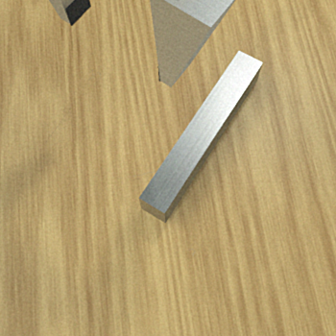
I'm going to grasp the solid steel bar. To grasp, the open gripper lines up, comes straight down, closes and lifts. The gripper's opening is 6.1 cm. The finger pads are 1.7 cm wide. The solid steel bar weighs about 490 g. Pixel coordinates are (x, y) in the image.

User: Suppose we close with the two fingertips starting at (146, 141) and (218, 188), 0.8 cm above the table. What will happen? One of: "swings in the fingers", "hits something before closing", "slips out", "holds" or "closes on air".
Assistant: holds
